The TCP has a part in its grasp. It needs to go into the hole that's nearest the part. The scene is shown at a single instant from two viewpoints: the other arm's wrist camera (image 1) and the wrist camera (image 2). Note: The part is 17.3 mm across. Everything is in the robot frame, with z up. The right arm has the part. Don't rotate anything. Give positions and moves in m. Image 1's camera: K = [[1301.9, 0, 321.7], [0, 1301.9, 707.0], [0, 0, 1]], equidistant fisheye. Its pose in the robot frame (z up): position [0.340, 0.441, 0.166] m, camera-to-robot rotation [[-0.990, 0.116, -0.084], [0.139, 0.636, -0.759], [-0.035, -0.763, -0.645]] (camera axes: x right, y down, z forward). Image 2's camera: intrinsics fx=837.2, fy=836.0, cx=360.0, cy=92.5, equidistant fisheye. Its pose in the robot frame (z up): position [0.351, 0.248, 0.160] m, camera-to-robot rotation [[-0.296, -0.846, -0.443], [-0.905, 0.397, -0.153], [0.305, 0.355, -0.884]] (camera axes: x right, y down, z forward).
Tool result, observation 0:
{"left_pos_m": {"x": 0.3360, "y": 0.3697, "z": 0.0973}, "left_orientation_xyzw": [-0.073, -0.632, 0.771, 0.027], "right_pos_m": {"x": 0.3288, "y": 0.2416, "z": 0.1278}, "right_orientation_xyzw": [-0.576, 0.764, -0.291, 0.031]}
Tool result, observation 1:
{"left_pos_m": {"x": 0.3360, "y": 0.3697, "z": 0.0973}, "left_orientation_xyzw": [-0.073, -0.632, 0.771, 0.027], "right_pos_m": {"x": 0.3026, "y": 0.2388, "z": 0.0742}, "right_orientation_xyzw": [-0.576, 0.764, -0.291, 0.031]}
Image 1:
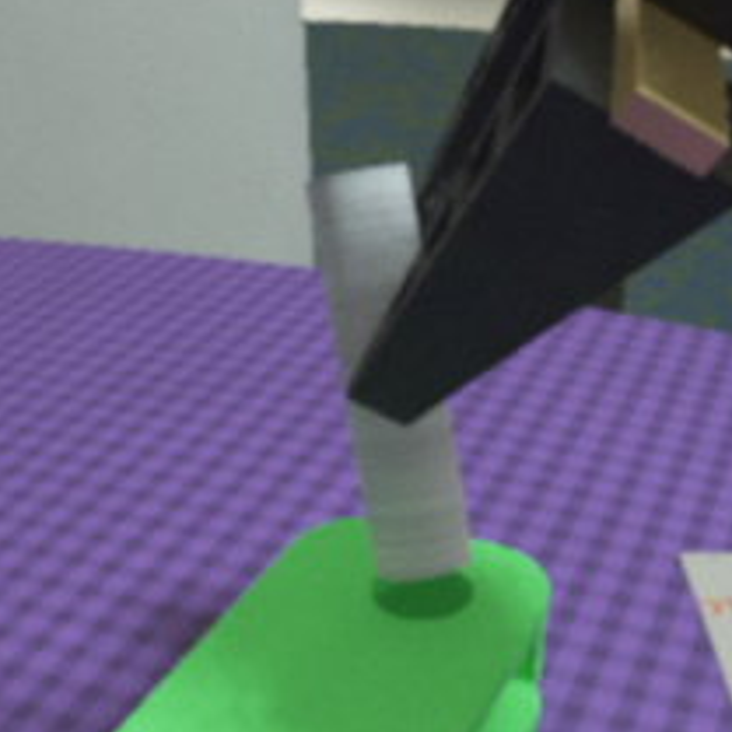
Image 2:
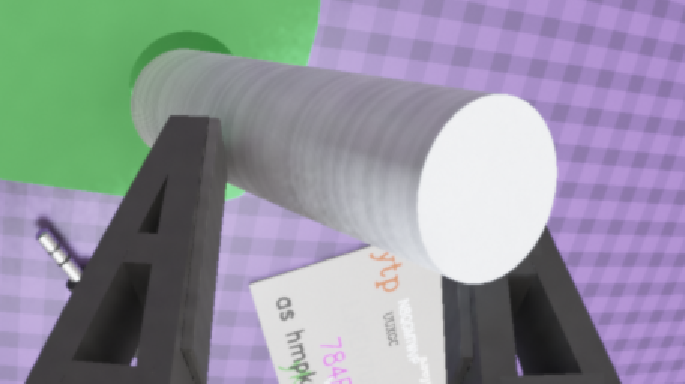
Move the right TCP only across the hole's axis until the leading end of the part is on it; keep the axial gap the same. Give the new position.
{"x": 0.3028, "y": 0.2373, "z": 0.0742}
